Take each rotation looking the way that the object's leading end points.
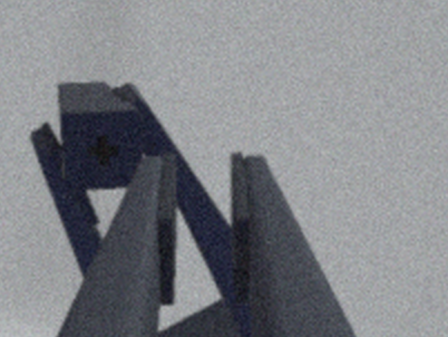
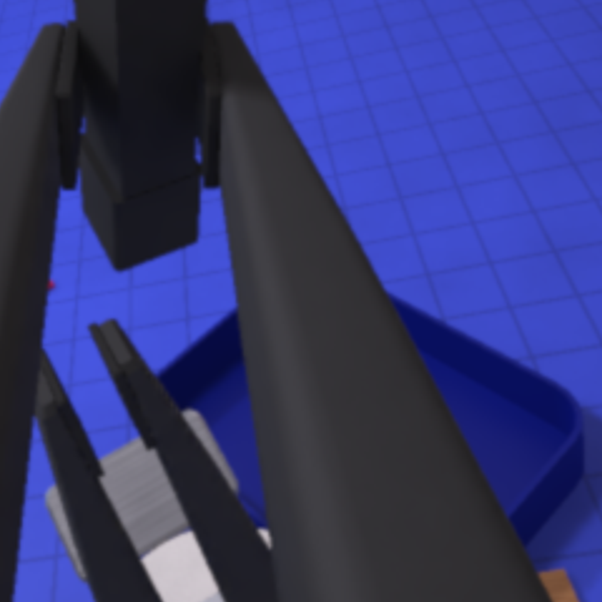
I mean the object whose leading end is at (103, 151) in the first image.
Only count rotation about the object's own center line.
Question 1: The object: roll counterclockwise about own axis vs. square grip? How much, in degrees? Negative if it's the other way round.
24
